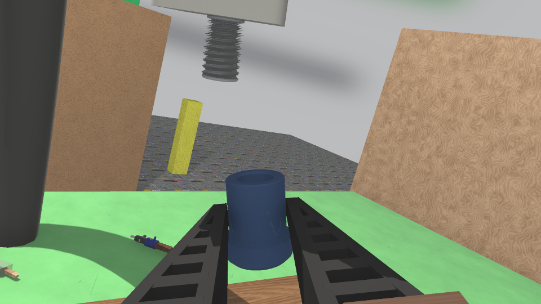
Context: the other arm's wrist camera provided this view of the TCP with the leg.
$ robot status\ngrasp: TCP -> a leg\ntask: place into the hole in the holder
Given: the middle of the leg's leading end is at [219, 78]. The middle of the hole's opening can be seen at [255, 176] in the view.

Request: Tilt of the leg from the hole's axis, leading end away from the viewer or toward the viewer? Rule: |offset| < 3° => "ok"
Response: away
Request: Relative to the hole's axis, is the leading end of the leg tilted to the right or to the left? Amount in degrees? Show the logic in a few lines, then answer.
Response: Leading end at [219, 78]
10 mm back along its center line: [223, 39]
If it were straight, that would be at [216, 39]
The difference has a component of 7.0 px to the right
At about 3.9 px/mm, that's 7.0 / 3.9 = 1.8 mm
Its back end leans asin(1.8 / 10) = 10° that way, so its leading end points to the left
Answer: left, 10°
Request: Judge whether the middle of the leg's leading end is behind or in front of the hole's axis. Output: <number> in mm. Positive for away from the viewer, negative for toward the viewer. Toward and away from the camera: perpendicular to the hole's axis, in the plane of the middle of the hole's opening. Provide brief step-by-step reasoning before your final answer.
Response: Leading end at [219, 78], hole at [255, 176]
Gap along the axis ≈ 28.3 mm
Pushed straight in, it lands at [227, 181]
Its miss has a component of 2.8 px toward the viewer
Scale that way ≈ 0.96 px/mm
Offset = 2.8 / 0.96 = 2.9 mm
Answer: -2.9
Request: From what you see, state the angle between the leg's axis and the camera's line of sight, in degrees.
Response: 82°
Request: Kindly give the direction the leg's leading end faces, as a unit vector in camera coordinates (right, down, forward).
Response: [-0.14, 0.94, 0.31]
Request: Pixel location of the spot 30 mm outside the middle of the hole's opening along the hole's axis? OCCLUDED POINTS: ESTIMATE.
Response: [248, 71]
